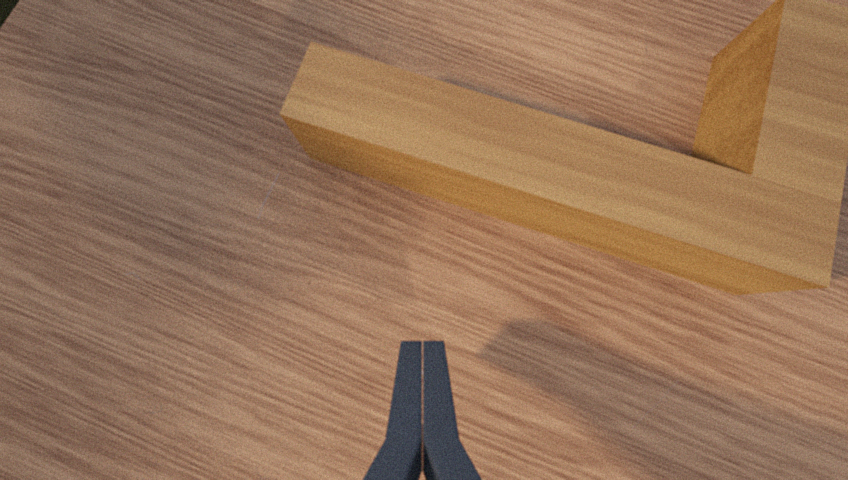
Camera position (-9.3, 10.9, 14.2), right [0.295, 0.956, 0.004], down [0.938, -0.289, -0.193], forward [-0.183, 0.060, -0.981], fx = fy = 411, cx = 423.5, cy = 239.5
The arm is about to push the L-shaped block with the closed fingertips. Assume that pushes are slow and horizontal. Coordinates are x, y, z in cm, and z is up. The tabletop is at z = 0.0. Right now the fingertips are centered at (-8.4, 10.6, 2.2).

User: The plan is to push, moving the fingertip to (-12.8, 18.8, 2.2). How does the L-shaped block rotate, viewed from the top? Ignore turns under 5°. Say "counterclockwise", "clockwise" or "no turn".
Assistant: no turn

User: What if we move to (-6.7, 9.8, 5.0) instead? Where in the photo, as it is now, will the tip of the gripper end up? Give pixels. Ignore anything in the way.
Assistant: (409, 462)
